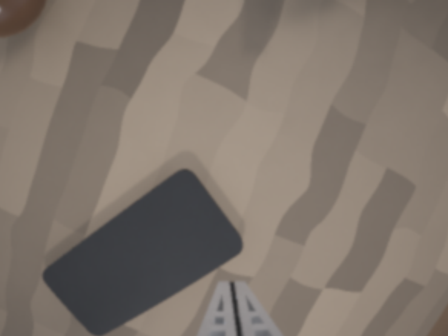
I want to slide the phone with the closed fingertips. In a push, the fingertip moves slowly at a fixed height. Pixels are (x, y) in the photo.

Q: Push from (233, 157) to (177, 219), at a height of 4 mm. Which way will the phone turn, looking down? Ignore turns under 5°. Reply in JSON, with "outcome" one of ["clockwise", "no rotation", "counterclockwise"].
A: {"outcome": "no rotation"}
